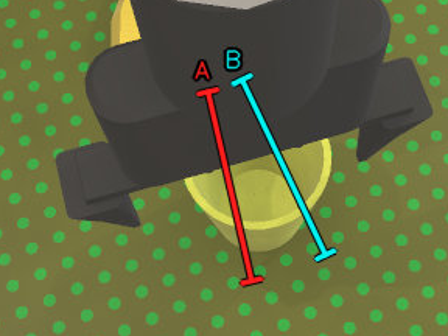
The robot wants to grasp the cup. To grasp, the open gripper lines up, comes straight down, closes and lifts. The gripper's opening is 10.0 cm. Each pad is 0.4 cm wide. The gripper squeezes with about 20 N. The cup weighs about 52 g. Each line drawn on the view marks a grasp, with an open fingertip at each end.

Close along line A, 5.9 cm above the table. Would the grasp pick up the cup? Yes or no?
Yes
